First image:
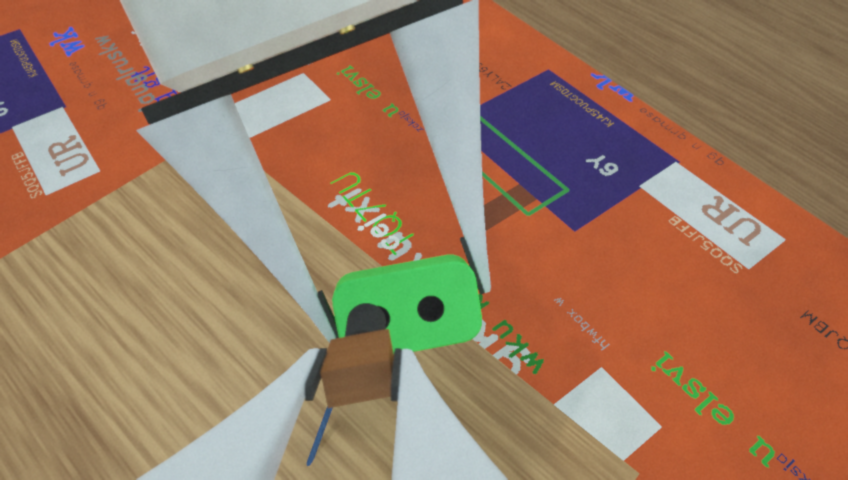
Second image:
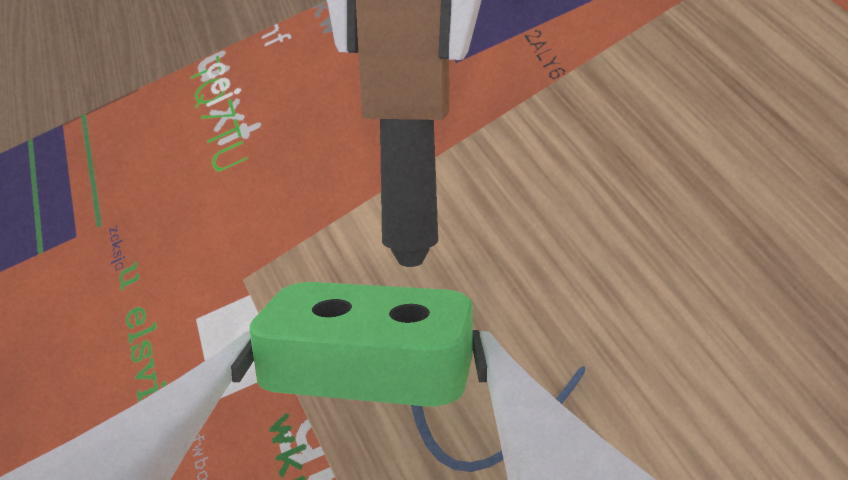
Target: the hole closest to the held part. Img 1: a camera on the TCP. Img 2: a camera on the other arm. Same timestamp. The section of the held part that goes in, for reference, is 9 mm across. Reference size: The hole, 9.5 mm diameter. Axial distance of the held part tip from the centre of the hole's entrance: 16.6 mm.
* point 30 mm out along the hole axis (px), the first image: (375, 344)
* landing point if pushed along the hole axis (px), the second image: (413, 324)
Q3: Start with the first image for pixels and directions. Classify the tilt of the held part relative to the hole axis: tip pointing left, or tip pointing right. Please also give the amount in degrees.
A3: 0.6 degrees right
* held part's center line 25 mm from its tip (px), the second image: (407, 158)
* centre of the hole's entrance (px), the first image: (376, 318)
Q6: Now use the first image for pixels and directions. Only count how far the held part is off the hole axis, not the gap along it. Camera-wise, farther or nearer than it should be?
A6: Nearer
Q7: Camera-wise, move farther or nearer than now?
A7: Farther
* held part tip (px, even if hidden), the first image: (366, 317)
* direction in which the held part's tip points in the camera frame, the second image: [0.02, 0.93, 0.36]
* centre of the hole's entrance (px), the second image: (409, 312)
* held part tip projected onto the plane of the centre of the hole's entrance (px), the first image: (368, 305)
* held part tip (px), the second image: (410, 262)
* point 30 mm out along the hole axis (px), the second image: (404, 200)
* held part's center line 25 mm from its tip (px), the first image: (364, 339)
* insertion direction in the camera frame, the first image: [-0.06, -0.15, 0.99]
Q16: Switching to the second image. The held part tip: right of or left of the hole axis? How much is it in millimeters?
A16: 0.8 mm right
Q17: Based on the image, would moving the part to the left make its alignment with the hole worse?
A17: No
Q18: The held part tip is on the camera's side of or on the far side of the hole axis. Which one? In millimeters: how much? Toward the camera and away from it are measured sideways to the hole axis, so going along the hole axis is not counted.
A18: 6.0 mm to the camera's side
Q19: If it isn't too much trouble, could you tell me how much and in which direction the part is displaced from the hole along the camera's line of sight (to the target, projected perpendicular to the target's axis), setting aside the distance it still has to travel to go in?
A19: 6.0 mm toward the camera
